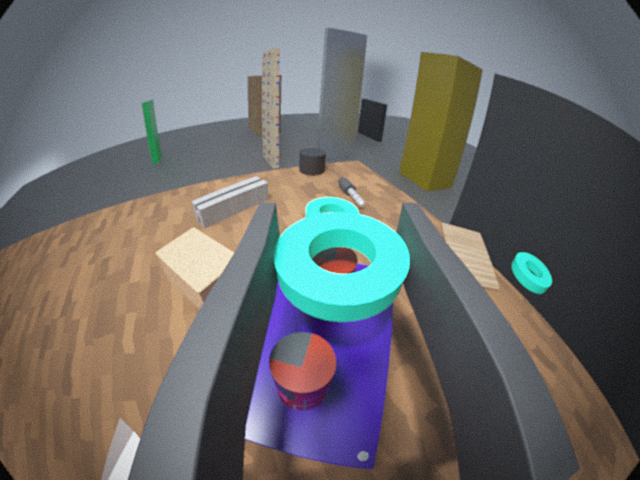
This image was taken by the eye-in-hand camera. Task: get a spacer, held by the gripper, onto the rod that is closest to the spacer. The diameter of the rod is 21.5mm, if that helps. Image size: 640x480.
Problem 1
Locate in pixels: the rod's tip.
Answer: (334, 257)
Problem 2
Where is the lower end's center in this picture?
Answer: (340, 267)
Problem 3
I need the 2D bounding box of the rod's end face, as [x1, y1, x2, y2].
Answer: [310, 242, 357, 274]
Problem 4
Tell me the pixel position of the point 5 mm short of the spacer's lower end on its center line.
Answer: (341, 257)
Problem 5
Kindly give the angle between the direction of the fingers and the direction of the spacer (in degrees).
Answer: 90
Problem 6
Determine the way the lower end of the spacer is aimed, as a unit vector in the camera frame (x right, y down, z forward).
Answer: [0.00, 0.78, 0.63]
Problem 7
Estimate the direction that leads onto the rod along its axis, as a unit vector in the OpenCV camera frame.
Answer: [-0.06, 0.77, 0.63]
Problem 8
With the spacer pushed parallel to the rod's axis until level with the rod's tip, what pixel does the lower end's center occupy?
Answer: (337, 287)
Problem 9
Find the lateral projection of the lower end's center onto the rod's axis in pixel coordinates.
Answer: (337, 237)
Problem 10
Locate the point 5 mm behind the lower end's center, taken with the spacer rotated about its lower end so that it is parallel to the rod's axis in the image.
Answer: (342, 257)
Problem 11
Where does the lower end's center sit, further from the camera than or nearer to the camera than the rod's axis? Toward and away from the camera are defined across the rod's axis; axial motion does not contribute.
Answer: nearer
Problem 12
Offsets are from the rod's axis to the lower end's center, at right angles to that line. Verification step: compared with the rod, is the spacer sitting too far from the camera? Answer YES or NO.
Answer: NO
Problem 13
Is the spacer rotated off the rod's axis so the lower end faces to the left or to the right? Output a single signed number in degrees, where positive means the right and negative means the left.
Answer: 4
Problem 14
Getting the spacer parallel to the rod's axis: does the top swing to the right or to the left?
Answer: right
